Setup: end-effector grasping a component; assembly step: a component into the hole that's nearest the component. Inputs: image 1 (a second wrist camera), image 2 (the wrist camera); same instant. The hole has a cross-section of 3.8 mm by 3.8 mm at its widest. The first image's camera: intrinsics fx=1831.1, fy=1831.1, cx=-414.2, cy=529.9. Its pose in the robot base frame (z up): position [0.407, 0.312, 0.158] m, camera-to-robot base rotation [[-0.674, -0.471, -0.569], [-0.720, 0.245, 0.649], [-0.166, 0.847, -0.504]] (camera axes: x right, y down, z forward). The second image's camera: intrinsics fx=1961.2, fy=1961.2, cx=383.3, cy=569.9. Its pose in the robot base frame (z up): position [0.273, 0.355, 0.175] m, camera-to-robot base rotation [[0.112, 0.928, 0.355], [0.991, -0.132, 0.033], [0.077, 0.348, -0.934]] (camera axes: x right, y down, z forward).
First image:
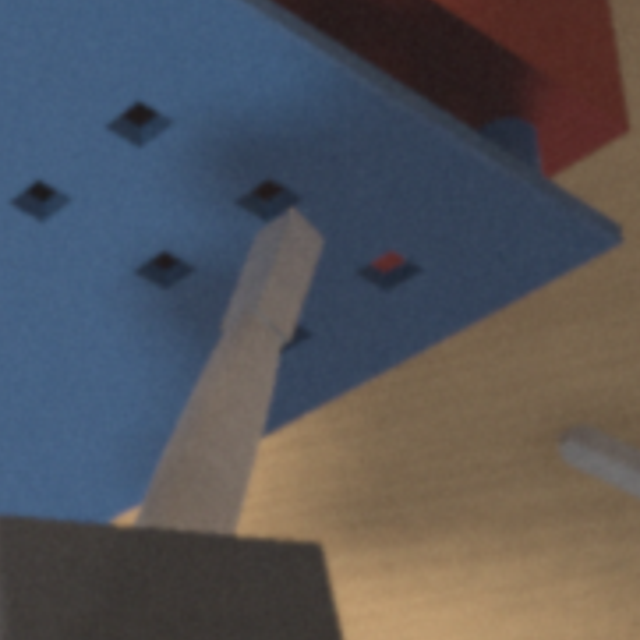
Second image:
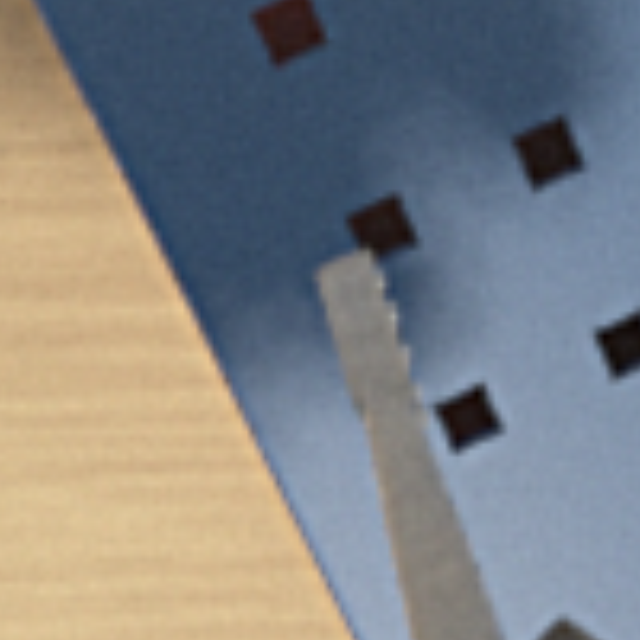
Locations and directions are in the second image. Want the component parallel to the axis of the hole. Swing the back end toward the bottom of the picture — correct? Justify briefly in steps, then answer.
Tip at [348, 268]
30 mm back along its center line: [442, 584]
If it were straight, that would be at [386, 397]
The difference has a component of 200.4 px toward the bottom of the picture
At about 19.39 px/mm, that's 200.4 / 19.39 = 10.3 mm
Its back end leans asin(10.3 / 30) = 20° that way, so its tip points toward the top of the picture
Final answer: No
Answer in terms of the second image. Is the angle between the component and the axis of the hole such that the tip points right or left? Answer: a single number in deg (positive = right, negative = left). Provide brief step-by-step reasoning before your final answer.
Tip at [348, 268]
30 mm back along its center line: [442, 584]
If it were straight, that would be at [386, 397]
The difference has a component of 61.4 px right
At about 20.31 px/mm, that's 61.4 / 20.31 = 3.0 mm
Its back end leans asin(3.0 / 30) = 6° that way, so its tip points left
Final answer: -6
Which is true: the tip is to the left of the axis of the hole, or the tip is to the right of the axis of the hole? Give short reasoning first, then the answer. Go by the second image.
Tip at [348, 268], hole at [382, 231]
Gap along the axis ≈ 4.6 mm
Pushed straight in, it lands at [343, 254]
Its miss has a component of 39.0 px left
Scale that way ≈ 15.6 px/mm
Offset = 39.0 / 15.6 = 2.5 mm
Final answer: Left
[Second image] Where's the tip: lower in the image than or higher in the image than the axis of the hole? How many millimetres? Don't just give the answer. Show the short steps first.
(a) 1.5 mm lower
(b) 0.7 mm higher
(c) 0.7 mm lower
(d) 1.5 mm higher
Tip at [348, 268], hole at [382, 231]
Gap along the axis ≈ 4.6 mm
Pushed straight in, it lands at [343, 254]
Its miss has a component of 22.6 px toward the bottom of the picture
Scale that way ≈ 15.56 px/mm
Offset = 22.6 / 15.56 = 1.5 mm
Final answer: a
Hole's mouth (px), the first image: [268, 200]
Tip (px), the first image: [294, 223]
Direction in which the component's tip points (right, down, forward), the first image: [0.44, -0.64, 0.63]
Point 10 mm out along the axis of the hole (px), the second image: [395, 262]
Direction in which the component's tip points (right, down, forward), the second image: [-0.17, -0.65, 0.74]
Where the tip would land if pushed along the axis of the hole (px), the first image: [293, 180]
